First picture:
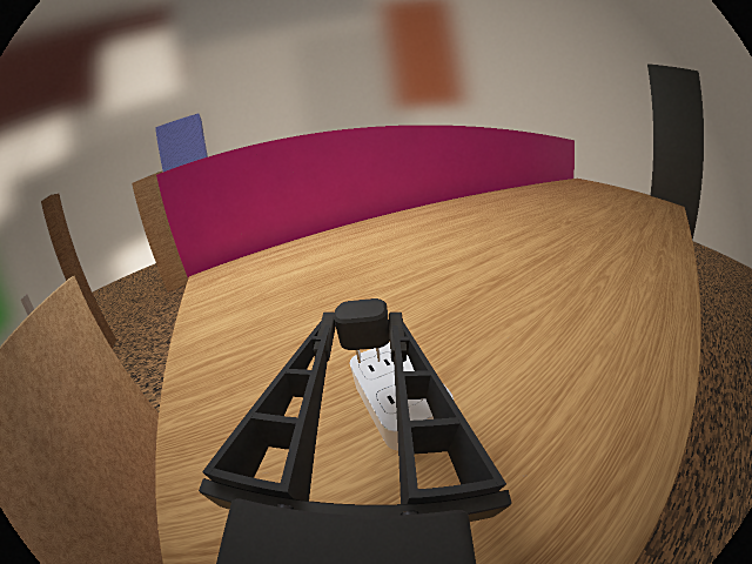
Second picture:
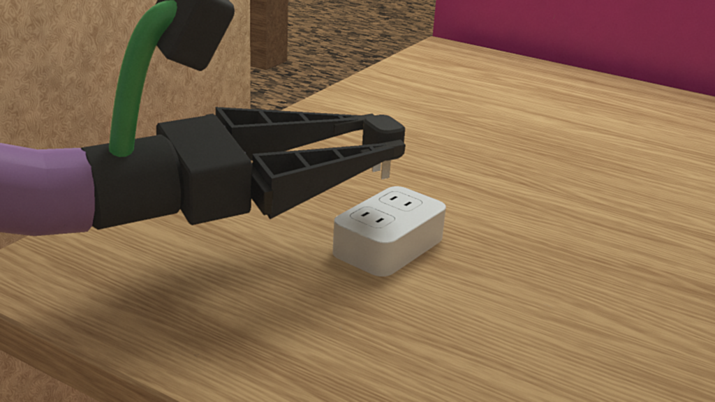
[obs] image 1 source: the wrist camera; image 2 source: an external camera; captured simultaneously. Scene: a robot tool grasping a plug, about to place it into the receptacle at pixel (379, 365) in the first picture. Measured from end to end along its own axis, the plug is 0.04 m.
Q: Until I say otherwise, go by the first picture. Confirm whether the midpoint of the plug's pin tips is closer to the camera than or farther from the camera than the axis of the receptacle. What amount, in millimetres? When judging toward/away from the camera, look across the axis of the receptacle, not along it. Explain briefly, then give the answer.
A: The first picture: leading end at (369, 359), receptacle at (379, 365)
The second picture: leading end at (380, 174), receptacle at (400, 201)
Let g be the gap along the axis, d the offset away from the first picture's camera, and s the offset to the right in the first picture
s ≈ -5.9 mm
In the first picture it looks 4.7 mm out along the axis: 0.71 g + 0.7 d + 0.01 s = 4.7
In the second picture it looks -15.8 mm across the axis (right is positive): 0.75 d + 0.66 s = -15.8
Solving: g = 22.4 mm, d = -15.9 mm
So: closer, 15.9 mm

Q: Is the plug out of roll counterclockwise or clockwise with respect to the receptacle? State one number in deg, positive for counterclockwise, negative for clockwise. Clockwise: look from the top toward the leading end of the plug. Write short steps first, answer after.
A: Across its leading end, its midline runs from (358, 360) to (380, 358)
Matched to the receptacle, that would run from (359, 363) to (379, 355)
So it's rolled about 23° clockwise
So: -23
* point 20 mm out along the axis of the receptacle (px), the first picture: (375, 345)
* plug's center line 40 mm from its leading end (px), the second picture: (384, 122)
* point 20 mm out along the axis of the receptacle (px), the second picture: (402, 176)
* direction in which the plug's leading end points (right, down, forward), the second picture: [-0.05, 0.89, 0.46]
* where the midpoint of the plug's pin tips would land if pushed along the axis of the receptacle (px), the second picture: (378, 202)
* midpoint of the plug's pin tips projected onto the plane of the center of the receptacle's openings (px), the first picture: (373, 381)

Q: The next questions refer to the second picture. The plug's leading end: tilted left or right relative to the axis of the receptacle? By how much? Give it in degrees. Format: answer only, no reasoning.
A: 0°
